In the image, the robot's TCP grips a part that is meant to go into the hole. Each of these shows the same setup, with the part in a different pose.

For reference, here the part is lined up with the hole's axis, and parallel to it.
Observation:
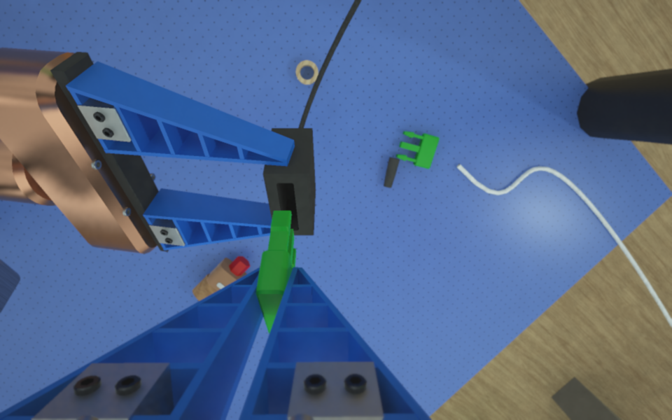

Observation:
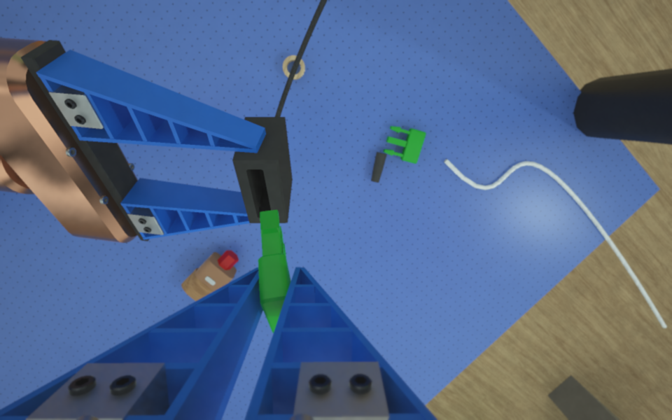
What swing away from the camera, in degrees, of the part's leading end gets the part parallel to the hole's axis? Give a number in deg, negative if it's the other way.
3.6
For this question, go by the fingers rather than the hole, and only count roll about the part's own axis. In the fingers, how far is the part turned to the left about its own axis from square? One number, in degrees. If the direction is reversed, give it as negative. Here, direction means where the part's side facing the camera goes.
-0.5
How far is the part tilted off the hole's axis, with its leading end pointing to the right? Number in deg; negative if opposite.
-10.6
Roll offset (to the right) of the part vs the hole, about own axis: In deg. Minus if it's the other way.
0.0
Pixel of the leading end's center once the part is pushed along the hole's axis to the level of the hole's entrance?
[278, 194]
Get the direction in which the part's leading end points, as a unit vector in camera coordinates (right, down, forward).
[-0.17, -0.80, 0.58]

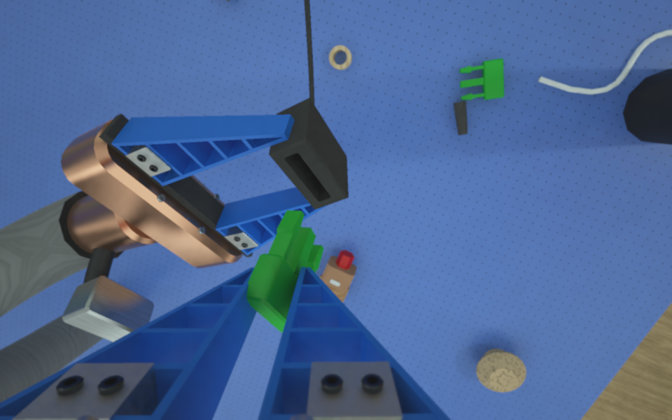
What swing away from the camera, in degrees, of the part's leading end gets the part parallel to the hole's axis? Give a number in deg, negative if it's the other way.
10.2
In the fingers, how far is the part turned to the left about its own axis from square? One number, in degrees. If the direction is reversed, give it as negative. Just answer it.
17.0
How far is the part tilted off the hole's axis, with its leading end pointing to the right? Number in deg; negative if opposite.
15.2
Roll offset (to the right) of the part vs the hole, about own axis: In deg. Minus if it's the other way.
11.7
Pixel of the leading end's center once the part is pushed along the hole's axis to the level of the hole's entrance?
[309, 182]
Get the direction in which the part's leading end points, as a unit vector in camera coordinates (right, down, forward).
[0.27, -0.80, 0.53]

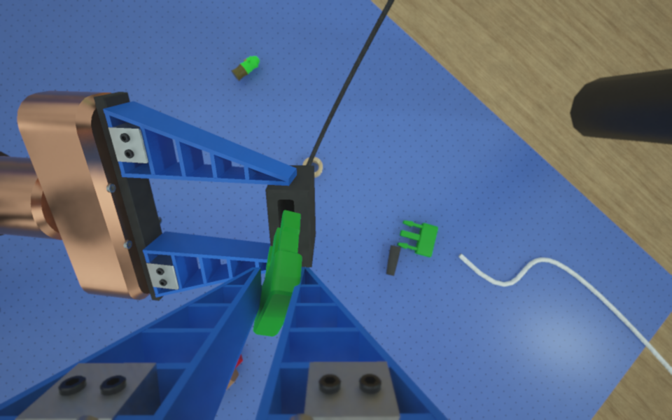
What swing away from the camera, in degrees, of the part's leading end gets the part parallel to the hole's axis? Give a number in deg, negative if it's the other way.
20.2
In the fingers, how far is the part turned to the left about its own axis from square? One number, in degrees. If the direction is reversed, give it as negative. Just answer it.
-19.9
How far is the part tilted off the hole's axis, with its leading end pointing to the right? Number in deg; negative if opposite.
-6.8
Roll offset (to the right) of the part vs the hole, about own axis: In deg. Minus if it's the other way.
19.9
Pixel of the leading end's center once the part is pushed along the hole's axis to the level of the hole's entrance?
[287, 220]
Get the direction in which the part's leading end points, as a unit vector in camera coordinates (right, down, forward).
[-0.01, -0.74, 0.67]

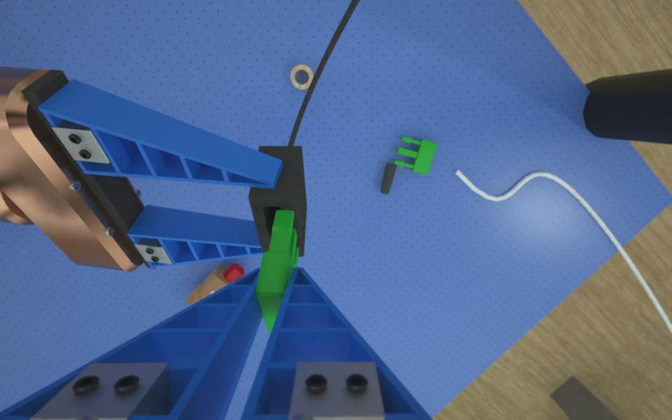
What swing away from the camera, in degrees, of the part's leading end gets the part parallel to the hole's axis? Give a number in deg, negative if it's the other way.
1.4
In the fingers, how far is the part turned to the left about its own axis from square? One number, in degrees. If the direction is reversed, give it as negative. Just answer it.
0.0
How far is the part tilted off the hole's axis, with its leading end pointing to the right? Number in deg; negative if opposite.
2.1
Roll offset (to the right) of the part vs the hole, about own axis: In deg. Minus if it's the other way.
0.0
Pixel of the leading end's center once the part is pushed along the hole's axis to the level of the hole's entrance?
[288, 227]
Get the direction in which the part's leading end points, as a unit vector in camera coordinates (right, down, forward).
[0.03, -0.76, 0.65]

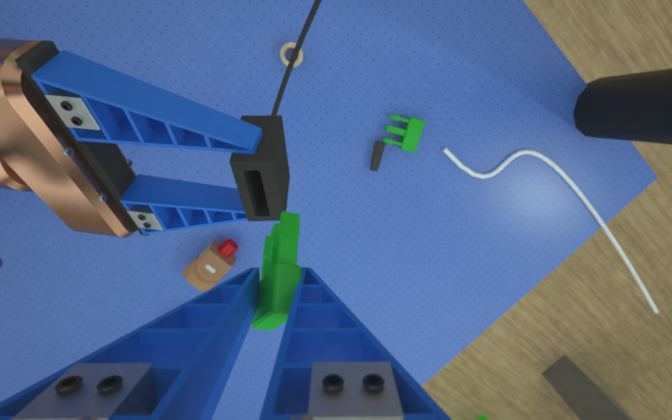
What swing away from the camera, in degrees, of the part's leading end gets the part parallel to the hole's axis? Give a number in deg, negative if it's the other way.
11.6
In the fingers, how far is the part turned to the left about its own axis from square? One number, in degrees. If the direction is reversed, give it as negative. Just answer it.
-23.2
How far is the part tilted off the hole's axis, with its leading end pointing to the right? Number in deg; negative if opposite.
-1.7
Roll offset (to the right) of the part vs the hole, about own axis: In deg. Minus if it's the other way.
23.3
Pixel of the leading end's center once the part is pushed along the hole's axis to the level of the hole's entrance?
[286, 185]
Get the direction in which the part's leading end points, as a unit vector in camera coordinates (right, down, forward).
[0.01, -0.89, 0.46]

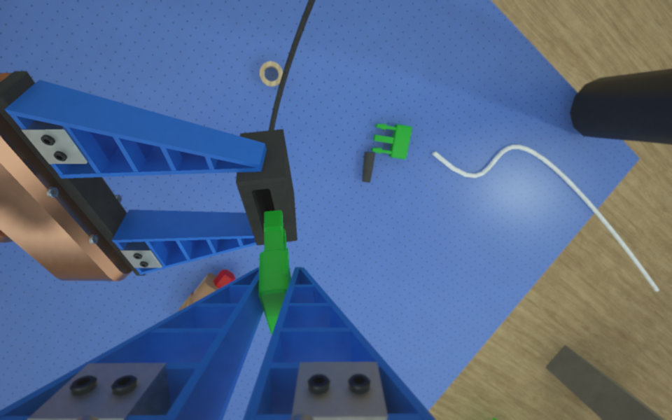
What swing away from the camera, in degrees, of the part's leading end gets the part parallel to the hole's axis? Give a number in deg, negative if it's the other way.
0.0
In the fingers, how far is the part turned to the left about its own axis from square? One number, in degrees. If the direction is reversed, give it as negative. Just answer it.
0.0
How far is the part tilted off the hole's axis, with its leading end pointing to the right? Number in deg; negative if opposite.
0.0
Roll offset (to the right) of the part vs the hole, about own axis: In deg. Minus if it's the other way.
2.1
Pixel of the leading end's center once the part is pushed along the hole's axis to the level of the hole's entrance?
[276, 221]
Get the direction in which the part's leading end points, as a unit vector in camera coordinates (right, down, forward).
[-0.13, -0.73, 0.67]

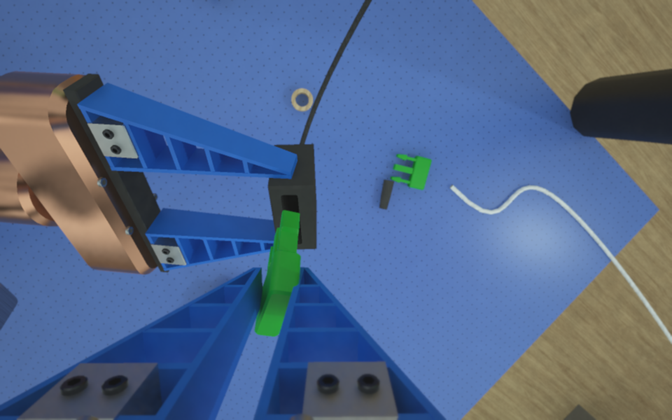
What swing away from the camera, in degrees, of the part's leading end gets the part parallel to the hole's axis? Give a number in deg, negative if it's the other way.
5.1
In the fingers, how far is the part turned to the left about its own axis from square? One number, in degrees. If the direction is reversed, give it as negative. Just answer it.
-18.0
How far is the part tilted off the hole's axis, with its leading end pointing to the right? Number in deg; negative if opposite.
1.2
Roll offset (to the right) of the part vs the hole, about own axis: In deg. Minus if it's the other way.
18.0
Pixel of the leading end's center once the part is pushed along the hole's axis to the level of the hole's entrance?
[285, 213]
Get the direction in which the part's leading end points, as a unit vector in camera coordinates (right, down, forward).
[-0.01, -0.74, 0.67]
